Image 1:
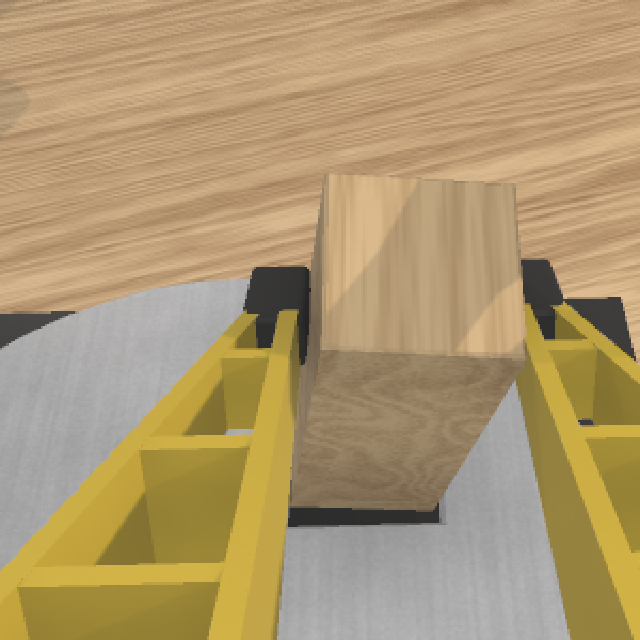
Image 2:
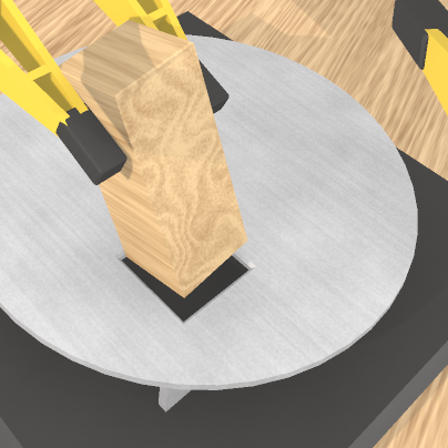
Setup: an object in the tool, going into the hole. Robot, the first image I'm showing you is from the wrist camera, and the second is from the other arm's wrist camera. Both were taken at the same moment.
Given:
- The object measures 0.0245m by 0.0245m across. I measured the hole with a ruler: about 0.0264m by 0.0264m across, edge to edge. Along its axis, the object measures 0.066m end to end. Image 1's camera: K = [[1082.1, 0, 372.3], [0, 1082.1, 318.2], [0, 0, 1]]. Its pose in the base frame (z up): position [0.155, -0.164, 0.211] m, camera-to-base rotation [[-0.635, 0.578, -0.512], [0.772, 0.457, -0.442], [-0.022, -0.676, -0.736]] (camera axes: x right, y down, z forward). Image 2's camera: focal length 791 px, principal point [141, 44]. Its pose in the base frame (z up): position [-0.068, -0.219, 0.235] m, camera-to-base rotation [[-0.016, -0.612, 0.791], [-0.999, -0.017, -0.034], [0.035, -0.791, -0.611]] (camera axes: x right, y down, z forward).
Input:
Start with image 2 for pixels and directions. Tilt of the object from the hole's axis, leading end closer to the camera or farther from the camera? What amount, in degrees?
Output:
Closer, 5°
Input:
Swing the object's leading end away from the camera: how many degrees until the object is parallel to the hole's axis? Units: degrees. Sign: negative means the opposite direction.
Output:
5
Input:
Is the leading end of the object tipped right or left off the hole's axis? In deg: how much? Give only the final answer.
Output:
Right, 18°
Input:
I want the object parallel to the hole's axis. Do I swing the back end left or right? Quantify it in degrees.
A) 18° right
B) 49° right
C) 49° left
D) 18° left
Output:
A
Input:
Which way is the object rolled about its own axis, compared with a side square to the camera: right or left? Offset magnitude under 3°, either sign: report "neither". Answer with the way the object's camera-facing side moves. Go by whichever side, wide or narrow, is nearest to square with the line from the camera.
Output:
Right
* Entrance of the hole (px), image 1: [363, 458]
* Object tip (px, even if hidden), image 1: [362, 441]
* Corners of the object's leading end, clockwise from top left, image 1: [297, 376], [426, 382], [429, 508], [293, 504]
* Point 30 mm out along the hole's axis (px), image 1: [357, 348]
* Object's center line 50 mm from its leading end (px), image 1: [404, 317]
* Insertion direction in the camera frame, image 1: [0.02, 0.68, 0.74]
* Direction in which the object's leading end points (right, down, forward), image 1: [-0.12, 0.43, 0.89]
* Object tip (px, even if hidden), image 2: [186, 249]
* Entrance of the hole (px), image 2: [185, 261]
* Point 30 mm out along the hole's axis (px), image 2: [193, 189]
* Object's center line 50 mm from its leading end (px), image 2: [139, 107]
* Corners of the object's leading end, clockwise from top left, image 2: [129, 257], [188, 208], [245, 241], [184, 297]
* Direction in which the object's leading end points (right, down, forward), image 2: [0.26, 0.83, 0.49]
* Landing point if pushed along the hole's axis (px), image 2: [185, 261]
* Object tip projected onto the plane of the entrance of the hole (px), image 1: [363, 458]
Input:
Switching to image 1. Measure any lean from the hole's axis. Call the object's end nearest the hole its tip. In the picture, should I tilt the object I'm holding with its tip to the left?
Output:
No
